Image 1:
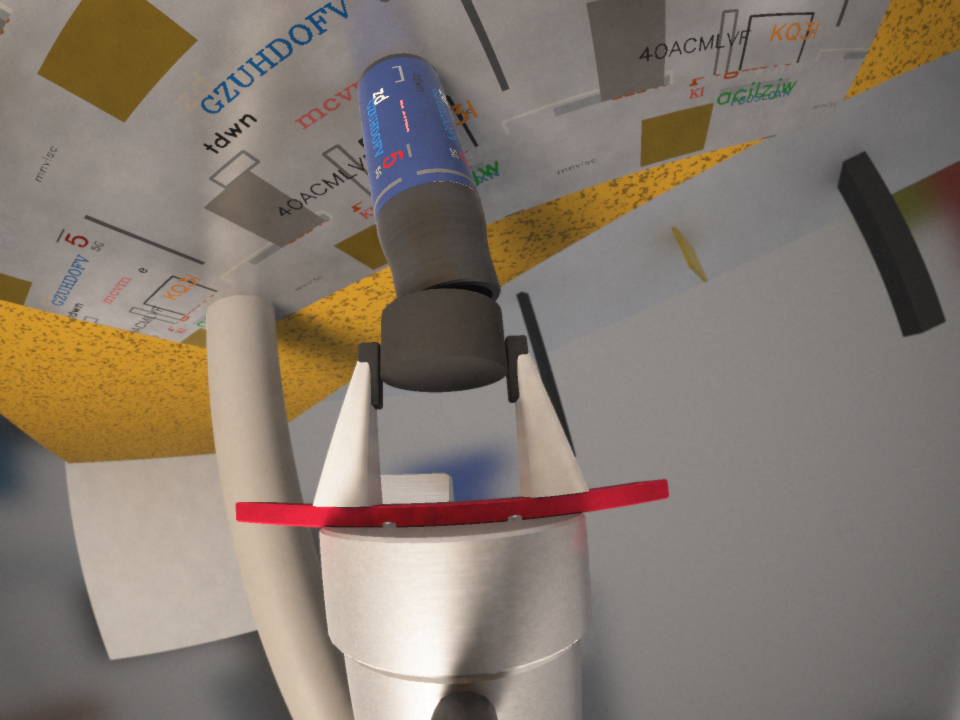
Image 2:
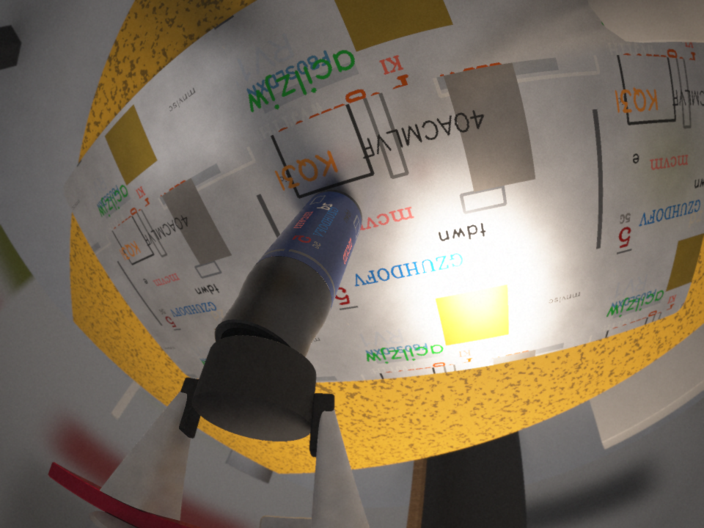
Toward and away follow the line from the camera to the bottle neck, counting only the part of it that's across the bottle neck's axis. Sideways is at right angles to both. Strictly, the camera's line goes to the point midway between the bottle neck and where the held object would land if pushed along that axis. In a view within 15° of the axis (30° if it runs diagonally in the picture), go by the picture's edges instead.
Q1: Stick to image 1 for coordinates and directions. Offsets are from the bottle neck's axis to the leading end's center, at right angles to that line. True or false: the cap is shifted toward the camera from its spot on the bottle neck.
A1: True
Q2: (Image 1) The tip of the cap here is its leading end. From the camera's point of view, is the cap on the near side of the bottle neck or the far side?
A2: The near side.
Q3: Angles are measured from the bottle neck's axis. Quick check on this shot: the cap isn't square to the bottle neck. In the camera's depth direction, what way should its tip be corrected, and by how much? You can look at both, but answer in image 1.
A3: Toward the camera, 5°
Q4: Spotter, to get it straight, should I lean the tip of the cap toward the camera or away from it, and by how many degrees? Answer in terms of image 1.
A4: Toward the camera, 5°
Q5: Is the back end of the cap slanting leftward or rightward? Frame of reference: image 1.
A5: It slants leftward.
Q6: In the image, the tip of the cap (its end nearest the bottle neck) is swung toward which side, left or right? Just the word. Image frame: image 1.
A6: right
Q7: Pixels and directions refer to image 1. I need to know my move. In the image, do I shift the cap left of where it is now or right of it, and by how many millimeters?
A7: Right of it, 4.1 mm
